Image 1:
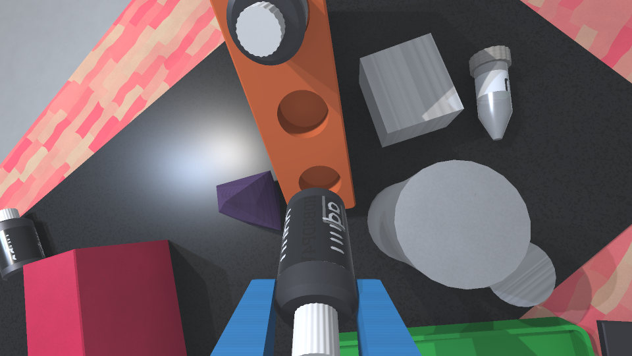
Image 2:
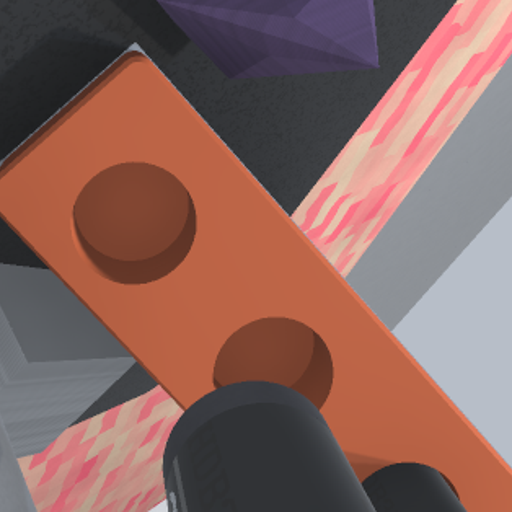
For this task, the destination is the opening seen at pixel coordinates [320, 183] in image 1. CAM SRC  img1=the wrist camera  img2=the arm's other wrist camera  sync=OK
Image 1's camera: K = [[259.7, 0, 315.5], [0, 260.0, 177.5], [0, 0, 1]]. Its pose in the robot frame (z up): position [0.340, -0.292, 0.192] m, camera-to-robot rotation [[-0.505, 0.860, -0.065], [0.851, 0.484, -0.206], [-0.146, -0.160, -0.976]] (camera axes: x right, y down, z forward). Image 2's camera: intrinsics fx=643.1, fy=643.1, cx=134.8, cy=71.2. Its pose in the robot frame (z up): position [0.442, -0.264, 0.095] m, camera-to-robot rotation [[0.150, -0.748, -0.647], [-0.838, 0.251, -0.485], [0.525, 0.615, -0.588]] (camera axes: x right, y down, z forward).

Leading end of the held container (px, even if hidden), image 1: (316, 207)
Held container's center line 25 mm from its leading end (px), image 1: (316, 255)
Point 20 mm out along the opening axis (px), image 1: (320, 205)
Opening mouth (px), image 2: (134, 223)
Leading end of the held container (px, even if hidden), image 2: (245, 450)
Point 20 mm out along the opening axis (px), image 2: (139, 260)
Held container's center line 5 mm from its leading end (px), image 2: (254, 477)
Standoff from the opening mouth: 44.8 mm
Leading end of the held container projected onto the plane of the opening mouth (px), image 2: (199, 309)
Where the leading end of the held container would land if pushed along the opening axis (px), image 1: (315, 150)
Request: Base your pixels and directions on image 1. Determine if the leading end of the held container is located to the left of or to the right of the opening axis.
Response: Left
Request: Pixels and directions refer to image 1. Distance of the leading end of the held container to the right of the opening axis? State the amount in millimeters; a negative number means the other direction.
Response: -2.3
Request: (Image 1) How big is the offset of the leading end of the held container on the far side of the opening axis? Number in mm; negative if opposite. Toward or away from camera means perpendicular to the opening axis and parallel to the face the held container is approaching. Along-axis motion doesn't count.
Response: -23.5
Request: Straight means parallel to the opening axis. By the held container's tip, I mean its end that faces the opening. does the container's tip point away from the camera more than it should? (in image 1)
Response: yes
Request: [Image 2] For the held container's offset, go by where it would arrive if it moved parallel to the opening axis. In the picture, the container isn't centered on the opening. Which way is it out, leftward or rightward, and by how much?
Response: Rightward, 9.2 mm
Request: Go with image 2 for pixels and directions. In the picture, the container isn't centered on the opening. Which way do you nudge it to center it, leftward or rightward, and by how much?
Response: Leftward, 9.2 mm
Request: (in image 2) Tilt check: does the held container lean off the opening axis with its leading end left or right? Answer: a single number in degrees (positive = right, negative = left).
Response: -1
